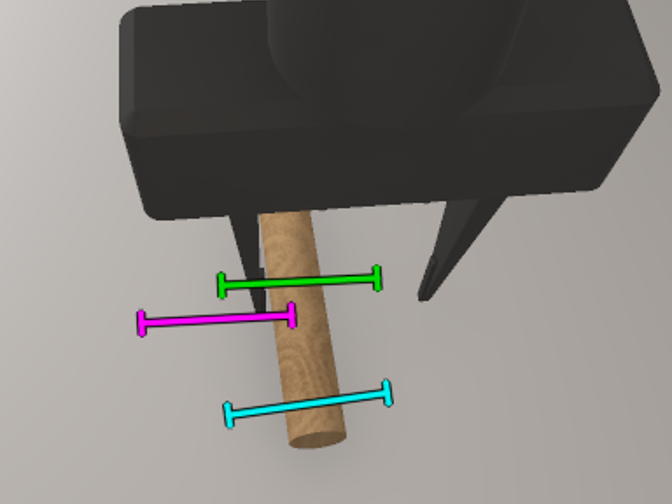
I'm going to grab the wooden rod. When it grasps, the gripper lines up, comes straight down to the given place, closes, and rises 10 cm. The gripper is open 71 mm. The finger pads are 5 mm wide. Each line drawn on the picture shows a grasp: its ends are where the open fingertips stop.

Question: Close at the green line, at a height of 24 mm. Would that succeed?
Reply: No
